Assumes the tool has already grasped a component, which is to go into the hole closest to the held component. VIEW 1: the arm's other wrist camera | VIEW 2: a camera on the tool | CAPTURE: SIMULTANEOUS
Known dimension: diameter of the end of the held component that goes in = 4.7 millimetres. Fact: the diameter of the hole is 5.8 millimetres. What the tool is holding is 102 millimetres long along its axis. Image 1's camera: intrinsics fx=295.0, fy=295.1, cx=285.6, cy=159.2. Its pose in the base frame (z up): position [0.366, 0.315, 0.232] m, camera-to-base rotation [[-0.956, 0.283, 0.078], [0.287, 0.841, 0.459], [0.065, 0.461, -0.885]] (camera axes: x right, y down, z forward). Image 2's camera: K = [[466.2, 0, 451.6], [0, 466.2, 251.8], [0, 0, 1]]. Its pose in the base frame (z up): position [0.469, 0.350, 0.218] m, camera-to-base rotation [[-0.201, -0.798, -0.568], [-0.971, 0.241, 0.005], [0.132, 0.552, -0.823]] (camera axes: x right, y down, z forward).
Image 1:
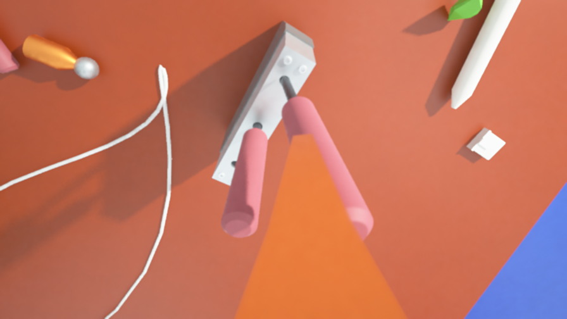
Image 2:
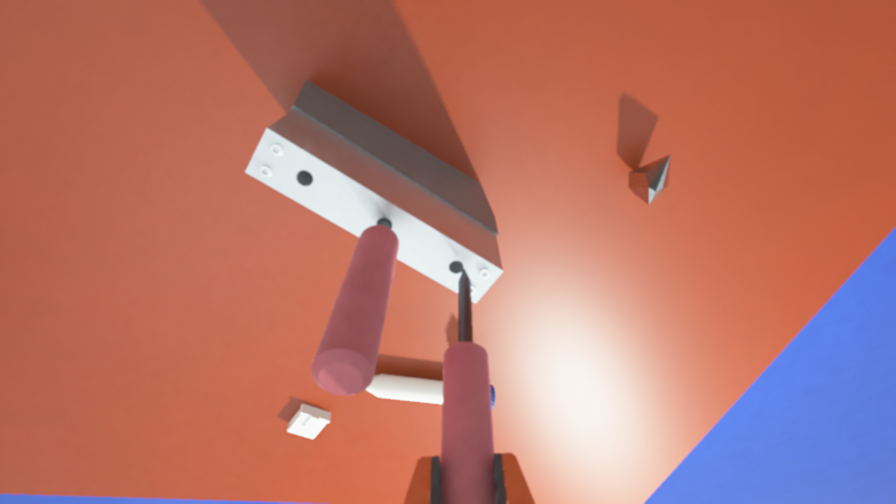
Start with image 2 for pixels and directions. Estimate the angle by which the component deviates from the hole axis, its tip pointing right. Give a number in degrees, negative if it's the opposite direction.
1
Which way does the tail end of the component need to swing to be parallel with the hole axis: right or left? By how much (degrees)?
Right, 1°
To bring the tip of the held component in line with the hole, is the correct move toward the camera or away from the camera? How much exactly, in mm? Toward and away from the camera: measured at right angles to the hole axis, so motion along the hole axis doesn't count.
0 mm
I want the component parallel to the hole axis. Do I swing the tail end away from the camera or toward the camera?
Toward
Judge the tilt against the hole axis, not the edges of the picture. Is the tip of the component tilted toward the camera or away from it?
toward
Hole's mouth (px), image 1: (284, 81)
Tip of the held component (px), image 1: (283, 76)
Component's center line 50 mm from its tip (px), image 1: (302, 124)
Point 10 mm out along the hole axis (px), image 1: (284, 88)
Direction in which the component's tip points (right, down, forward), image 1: [-0.15, -0.57, 0.81]
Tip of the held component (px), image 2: (464, 269)
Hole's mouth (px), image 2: (456, 267)
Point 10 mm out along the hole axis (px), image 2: (456, 281)
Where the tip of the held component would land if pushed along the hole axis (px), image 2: (464, 266)
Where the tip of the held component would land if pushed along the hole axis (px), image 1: (283, 75)
